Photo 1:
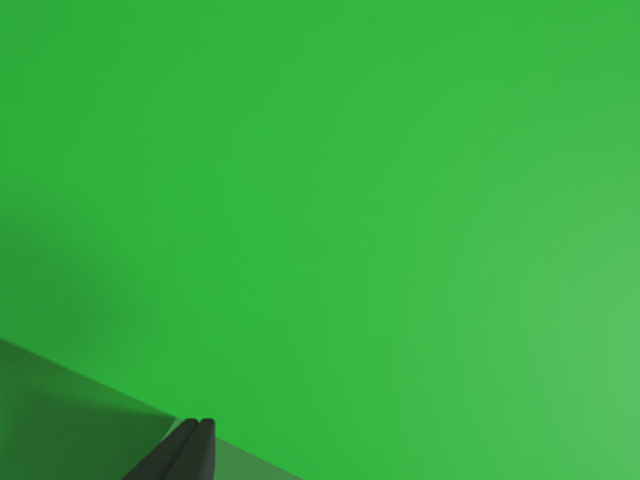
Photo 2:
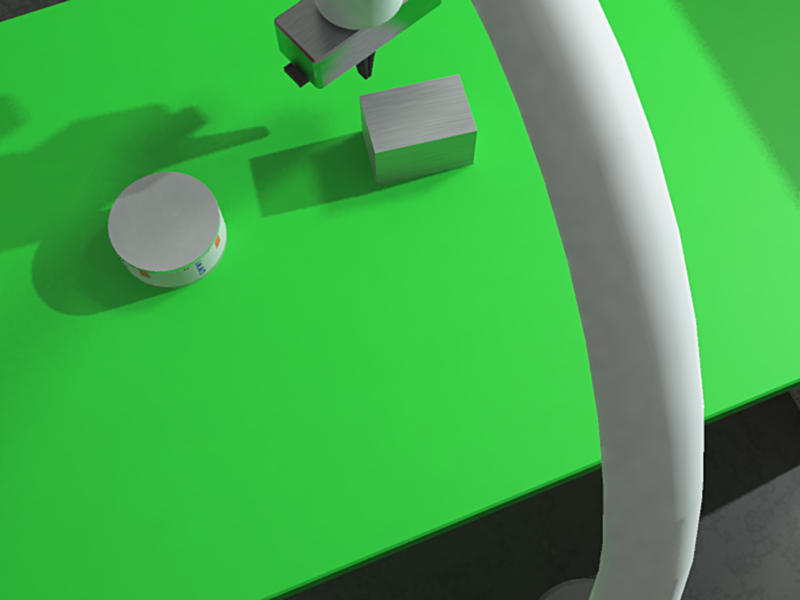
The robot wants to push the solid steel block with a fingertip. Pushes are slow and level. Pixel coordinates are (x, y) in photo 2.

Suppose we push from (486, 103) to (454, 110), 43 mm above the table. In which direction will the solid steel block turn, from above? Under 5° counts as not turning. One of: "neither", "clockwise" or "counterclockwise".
neither
